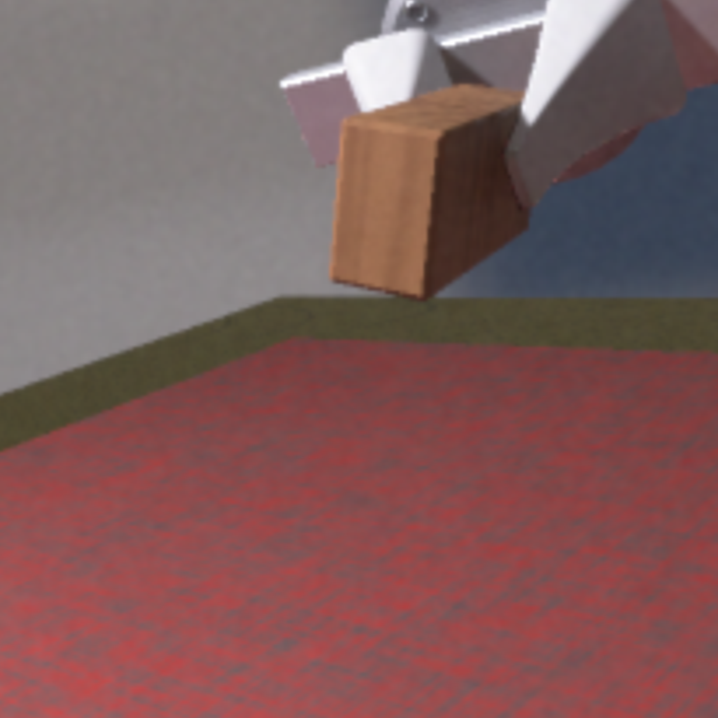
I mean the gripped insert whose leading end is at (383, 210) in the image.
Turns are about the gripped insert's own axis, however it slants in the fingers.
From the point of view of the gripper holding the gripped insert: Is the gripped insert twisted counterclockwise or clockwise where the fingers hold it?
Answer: counterclockwise

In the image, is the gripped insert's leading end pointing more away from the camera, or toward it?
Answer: toward

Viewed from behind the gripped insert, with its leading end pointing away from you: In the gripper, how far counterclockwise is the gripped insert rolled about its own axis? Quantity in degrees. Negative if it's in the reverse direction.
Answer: 20
